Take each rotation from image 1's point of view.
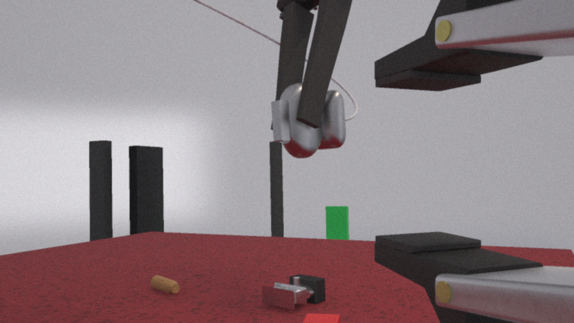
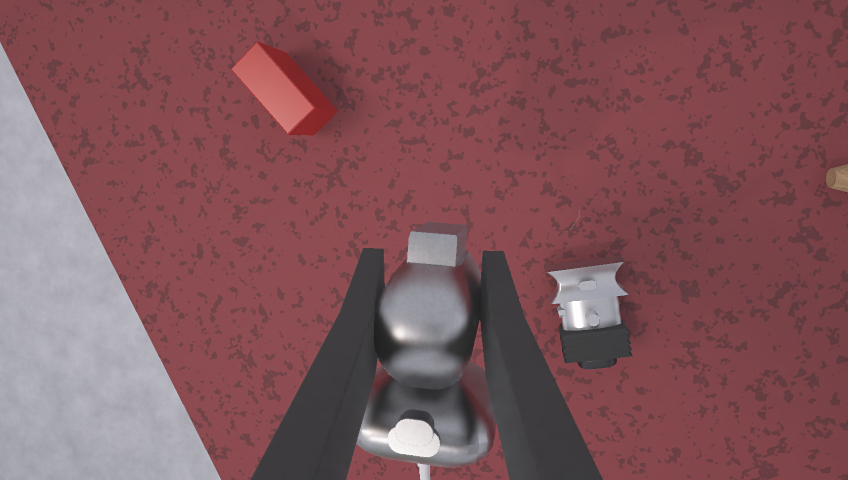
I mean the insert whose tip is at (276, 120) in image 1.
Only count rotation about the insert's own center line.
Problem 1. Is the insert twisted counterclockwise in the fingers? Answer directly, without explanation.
No
